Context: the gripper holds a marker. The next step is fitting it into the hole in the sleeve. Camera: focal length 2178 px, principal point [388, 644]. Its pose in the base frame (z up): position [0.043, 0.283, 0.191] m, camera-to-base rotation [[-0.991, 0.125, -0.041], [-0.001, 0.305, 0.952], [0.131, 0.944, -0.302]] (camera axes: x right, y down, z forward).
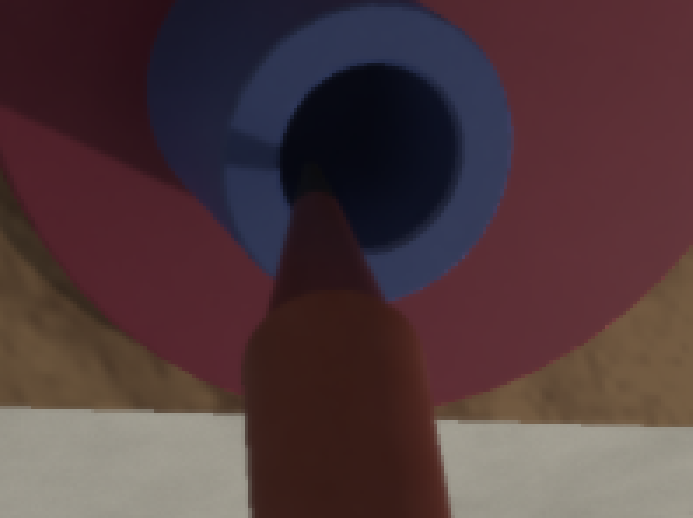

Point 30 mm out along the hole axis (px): [474, 245]
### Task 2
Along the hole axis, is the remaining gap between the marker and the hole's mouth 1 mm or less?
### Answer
Yes
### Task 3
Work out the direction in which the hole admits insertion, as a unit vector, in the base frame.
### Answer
[0.24, 0.65, -0.72]
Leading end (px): [311, 169]
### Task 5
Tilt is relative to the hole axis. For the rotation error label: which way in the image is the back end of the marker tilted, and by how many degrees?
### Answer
Left, 14°
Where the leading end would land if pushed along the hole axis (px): [309, 168]
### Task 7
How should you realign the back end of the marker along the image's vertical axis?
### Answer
Tilt it up
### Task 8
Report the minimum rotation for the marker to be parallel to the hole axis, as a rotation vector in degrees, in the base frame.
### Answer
[10, -13, -8]
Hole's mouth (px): [370, 159]
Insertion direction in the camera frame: [-0.33, -0.46, 0.83]
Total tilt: 19°
